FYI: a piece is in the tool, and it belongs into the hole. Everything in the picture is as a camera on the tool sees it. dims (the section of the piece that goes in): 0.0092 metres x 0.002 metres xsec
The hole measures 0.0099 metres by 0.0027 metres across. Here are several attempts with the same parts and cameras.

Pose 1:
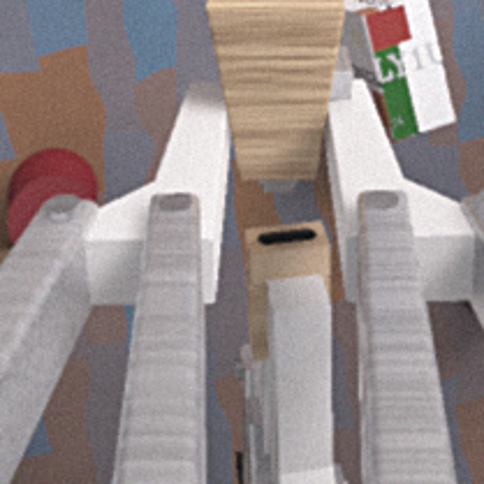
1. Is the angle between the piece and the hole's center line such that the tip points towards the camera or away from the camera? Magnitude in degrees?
towards, 2 degrees
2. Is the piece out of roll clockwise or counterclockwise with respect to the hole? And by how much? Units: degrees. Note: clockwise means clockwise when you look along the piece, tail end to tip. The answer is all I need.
clockwise, 9 degrees
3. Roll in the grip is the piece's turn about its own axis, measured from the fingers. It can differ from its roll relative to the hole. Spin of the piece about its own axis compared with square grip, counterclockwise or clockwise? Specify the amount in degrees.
0 degrees
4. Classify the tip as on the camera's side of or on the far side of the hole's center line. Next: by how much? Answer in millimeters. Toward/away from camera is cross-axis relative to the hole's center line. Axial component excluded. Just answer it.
far side, 7 mm
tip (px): (277, 190)
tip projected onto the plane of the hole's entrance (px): (278, 214)

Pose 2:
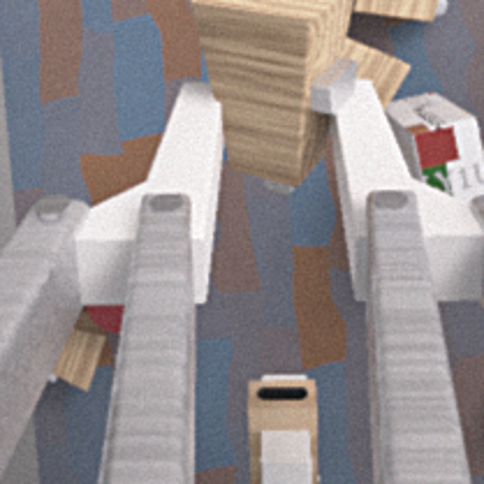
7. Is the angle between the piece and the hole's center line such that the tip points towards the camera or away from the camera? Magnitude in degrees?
0 degrees
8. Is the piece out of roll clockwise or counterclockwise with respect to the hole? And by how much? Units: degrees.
clockwise, 27 degrees
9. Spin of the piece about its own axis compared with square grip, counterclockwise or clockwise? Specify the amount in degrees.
clockwise, 27 degrees
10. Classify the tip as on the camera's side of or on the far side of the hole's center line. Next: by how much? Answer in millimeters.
camera's side, 5 mm
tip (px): (278, 189)
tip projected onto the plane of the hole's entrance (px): (282, 413)

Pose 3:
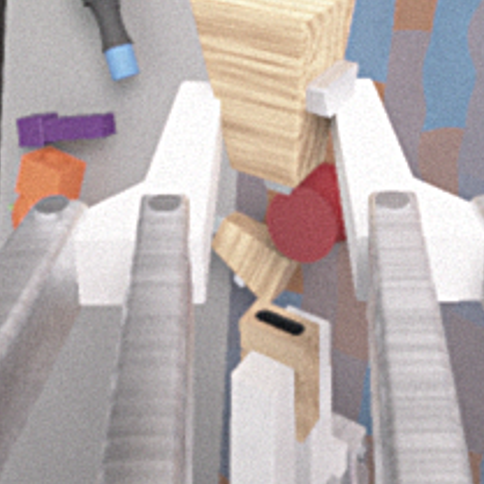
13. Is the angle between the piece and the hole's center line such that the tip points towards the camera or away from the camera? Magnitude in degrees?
0 degrees
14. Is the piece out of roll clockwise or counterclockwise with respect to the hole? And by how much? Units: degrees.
0 degrees
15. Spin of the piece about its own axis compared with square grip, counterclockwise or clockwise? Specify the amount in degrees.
clockwise, 31 degrees
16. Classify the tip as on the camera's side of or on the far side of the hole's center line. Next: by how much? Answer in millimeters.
0 mm
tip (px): (278, 189)
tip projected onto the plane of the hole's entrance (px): (279, 321)
